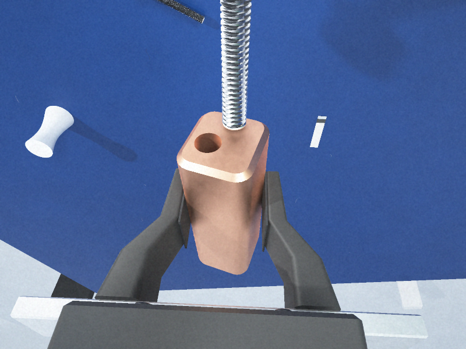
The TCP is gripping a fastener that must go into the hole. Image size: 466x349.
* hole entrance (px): (208, 142)
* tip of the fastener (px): (234, 123)
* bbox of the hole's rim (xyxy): [194, 133, 221, 152]
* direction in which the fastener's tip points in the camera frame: [-0.01, 0.67, 0.74]

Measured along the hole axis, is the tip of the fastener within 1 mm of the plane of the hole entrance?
yes
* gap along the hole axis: 0 mm
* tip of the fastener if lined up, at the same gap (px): (207, 141)
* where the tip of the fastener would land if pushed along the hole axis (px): (234, 124)

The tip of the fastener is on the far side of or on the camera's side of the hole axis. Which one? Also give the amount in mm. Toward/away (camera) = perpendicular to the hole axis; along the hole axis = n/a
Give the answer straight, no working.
far side, 8 mm

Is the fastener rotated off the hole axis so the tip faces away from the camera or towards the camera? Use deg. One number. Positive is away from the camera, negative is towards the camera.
-3

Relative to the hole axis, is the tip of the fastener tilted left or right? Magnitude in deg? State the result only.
left, 1°
